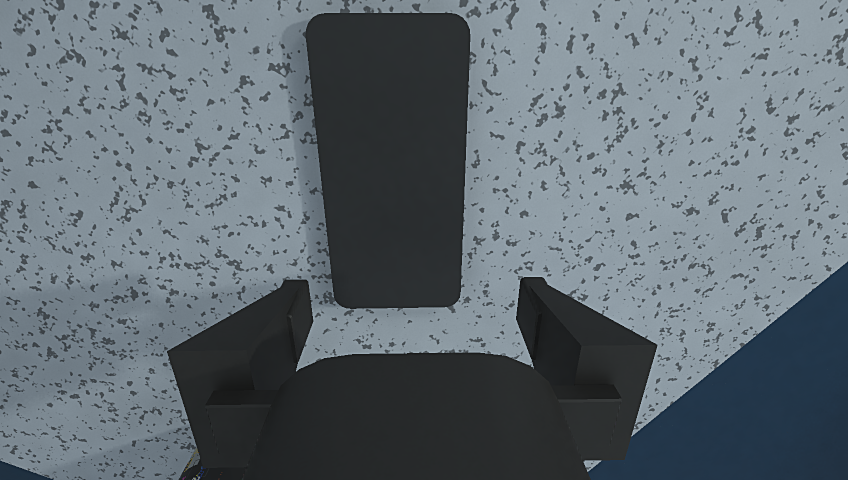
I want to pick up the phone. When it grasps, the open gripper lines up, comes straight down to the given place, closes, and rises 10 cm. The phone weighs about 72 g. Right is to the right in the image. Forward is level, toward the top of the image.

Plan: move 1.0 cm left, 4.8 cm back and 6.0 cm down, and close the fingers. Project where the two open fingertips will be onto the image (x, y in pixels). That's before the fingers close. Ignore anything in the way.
(325, 316) and (468, 314)

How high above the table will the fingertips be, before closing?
0.7 cm

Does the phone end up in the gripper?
No.
